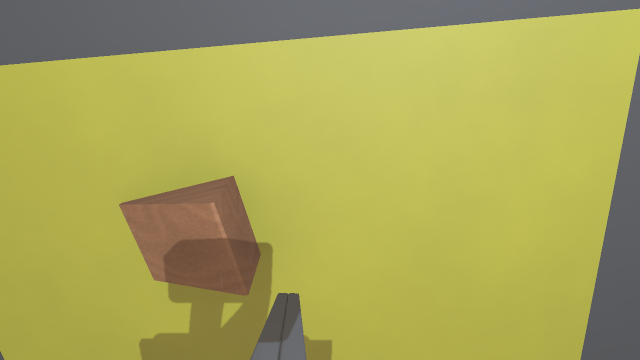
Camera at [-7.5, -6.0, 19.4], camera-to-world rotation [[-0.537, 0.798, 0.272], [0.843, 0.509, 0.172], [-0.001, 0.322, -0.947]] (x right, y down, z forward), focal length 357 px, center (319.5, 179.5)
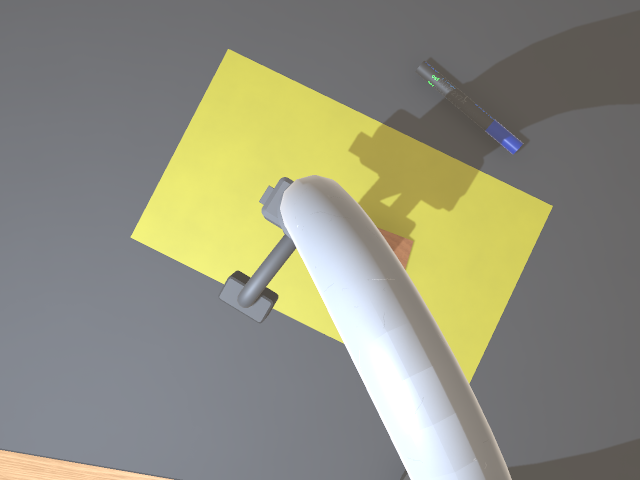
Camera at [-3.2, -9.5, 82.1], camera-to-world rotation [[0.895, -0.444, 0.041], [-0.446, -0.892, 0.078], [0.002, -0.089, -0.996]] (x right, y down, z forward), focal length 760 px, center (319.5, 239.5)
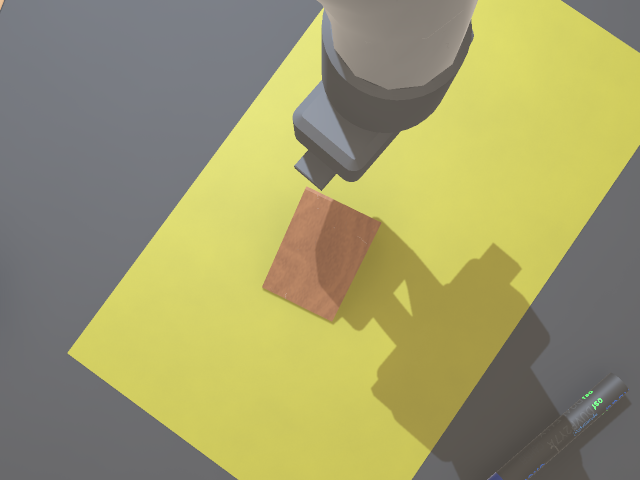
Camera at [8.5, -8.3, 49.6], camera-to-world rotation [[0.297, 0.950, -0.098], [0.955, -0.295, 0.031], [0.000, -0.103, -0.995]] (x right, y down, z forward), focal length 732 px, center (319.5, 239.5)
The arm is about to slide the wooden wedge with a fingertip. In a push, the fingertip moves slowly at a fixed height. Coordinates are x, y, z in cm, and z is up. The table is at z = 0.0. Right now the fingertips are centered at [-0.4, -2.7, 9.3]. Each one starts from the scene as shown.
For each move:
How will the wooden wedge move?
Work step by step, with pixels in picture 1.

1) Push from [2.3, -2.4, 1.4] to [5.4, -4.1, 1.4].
Center of mass: [201, 236]
Path: [280, 247] to [228, 273]
Looking along the push, its line passes 2.8 cm left of the center of mass.
Pushing on the left turns it clockwise.
Answer: It slides, and turns clockwise by about 30° (seen from above).

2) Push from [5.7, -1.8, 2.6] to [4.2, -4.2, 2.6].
Center of mass: [201, 236]
Path: [257, 307] to [231, 269]
Looking along the push, its line passes 1.1 cm right of the center of mass.
Pushing on the right turns it counterclockwise.
Answer: It slides, and turns counterclockwise by about 5° (seen from above).

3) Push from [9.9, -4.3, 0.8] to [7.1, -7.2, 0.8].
Center of mass: [201, 236]
Path: [195, 316] to [172, 263]
Looking along the push, its line passes 2.6 cm left of the center of mass.
Pushing on the left turns it clockwise.
Answer: It slides, and turns clockwise by about 15° (seen from above).

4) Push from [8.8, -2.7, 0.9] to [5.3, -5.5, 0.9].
Center of mass: [201, 236]
Path: [224, 318] to [210, 256]
Looking along the push, its line passes 0.1 cm right of the center of mass.
That leaves almost no lever to turn it.
Answer: It slides along with almost no turn.

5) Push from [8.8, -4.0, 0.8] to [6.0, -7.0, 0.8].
Center of mass: [201, 236]
Path: [206, 307] to [182, 251]
Looking along the push, its line passes 1.7 cm left of the center of mass.
Pushing on the left turns it clockwise.
Answer: It slides, and turns clockwise by about 20° (seen from above).
